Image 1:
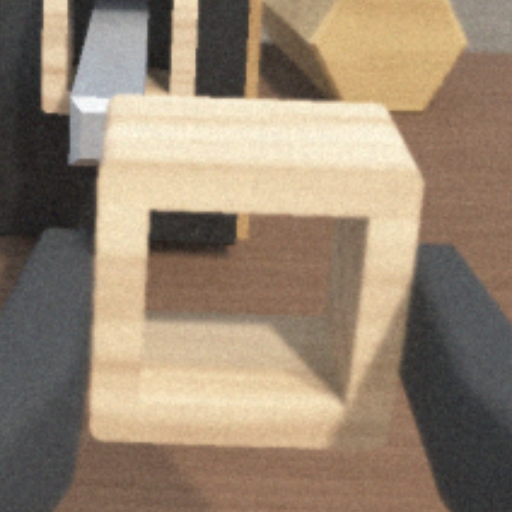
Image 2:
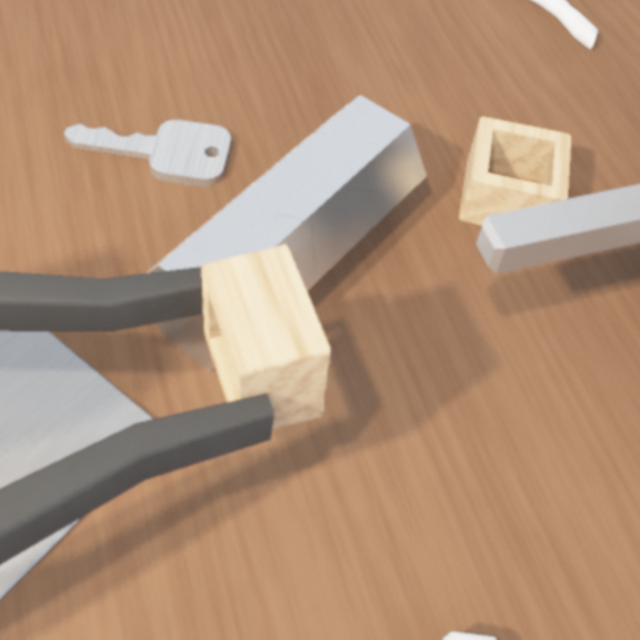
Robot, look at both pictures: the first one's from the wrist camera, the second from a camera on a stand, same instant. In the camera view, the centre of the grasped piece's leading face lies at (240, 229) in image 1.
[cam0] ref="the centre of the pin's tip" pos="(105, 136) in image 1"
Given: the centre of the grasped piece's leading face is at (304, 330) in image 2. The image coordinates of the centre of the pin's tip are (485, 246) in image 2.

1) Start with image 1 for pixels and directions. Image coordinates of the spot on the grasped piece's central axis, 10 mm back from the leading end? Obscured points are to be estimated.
(247, 282)
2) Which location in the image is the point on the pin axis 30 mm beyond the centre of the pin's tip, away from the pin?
(89, 233)
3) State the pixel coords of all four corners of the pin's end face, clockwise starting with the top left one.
(80, 111), (130, 113), (129, 160), (79, 158)
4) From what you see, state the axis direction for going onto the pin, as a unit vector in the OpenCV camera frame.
[0.14, -0.27, 0.95]
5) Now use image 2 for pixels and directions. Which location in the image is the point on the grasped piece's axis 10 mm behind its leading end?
(249, 344)
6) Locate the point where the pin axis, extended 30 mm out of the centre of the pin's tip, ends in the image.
(337, 277)
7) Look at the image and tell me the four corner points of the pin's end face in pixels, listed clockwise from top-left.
(482, 226), (494, 248), (488, 266), (476, 244)
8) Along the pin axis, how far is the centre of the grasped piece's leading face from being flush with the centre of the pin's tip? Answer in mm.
41.2 mm
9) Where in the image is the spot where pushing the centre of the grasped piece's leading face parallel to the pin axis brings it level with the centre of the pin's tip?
(522, 282)
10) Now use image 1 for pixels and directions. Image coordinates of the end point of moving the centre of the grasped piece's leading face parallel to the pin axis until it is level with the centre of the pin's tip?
(221, 94)
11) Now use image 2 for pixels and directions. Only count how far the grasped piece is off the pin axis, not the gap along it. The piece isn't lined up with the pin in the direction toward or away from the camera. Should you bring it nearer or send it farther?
Farther
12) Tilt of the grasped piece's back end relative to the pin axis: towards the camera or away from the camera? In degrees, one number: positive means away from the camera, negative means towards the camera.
1
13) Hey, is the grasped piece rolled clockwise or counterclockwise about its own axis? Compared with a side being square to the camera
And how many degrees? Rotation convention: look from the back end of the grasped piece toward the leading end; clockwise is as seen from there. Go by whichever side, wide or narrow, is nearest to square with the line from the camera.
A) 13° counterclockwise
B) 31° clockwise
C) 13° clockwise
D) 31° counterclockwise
D
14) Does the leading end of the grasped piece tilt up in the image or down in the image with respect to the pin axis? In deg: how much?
2° up
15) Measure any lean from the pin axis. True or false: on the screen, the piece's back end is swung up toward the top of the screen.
False
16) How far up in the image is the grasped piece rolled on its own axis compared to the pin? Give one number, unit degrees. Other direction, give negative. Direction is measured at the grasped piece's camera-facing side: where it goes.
0
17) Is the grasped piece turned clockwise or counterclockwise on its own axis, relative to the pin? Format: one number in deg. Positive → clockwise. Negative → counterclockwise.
0
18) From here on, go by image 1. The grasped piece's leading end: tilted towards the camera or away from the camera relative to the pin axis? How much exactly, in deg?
2° towards
